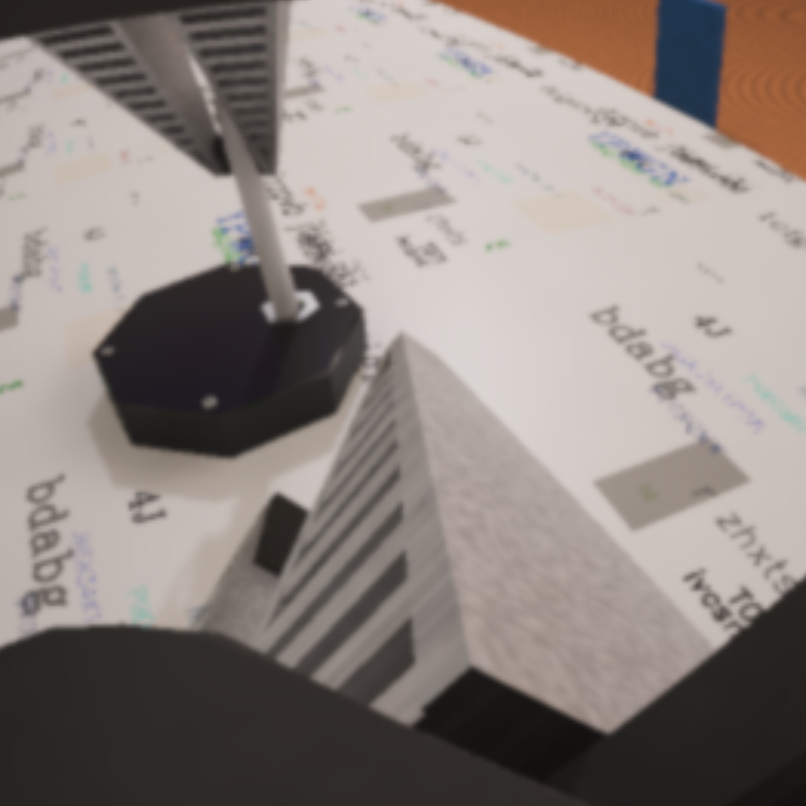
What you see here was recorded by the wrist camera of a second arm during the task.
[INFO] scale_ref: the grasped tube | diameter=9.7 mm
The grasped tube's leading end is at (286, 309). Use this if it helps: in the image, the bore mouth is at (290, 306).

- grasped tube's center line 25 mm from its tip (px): (270, 254)
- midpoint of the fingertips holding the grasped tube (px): (247, 169)
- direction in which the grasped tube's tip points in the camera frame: [0.14, 0.69, 0.71]
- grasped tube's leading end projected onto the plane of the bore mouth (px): (287, 313)
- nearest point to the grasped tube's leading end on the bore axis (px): (289, 302)

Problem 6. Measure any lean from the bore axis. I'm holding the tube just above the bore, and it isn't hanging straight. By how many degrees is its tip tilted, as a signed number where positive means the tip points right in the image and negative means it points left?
5.0°

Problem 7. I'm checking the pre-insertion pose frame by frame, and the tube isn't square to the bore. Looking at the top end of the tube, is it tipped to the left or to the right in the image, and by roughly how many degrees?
To the left, about 5.0°

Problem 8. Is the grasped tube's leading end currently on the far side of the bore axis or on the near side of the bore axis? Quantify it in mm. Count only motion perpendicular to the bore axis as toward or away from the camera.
Hard to tell from this view: probably between 7.0 mm to the near side and 3.0 mm to the far side. A closer look or another angle would help.

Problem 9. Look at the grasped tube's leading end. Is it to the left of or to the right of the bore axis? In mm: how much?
left, 1.5 mm
